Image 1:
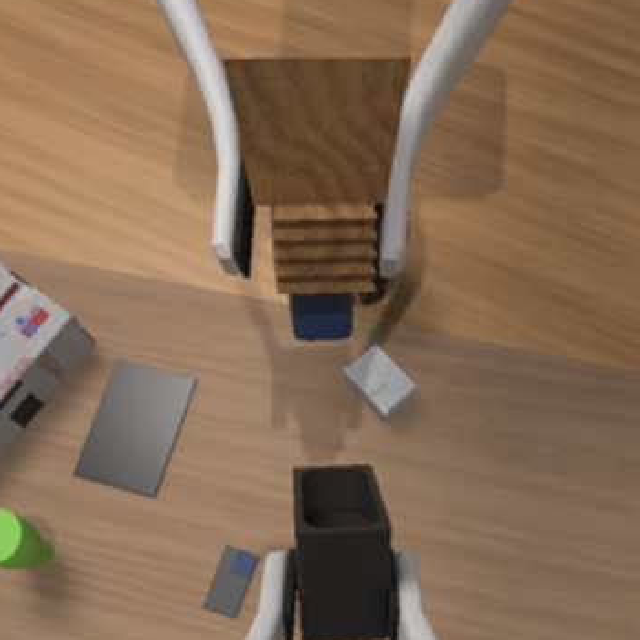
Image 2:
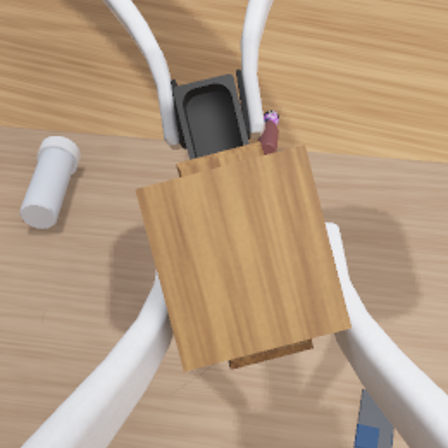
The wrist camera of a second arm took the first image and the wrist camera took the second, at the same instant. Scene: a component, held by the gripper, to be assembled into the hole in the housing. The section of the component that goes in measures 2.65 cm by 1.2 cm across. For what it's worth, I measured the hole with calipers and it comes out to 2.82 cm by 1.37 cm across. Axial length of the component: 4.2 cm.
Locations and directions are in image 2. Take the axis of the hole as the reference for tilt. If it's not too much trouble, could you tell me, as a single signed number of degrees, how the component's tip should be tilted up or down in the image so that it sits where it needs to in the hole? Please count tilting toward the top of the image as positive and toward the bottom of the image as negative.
+4°

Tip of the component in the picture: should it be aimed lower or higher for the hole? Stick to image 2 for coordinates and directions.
higher

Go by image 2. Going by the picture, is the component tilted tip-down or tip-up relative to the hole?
tip-down

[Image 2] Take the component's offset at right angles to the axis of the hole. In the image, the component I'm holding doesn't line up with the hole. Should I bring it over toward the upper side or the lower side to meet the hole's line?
upper

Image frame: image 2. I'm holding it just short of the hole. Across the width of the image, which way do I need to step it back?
To the left.

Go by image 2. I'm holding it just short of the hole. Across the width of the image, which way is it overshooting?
To the right.

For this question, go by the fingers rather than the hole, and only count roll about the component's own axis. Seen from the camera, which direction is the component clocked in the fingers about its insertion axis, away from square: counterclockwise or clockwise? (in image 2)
counterclockwise
